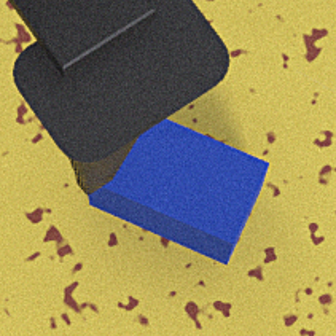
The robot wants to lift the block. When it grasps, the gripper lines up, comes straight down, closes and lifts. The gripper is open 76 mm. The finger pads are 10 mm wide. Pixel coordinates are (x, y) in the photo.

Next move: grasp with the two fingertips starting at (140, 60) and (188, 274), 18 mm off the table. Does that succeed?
Yes.
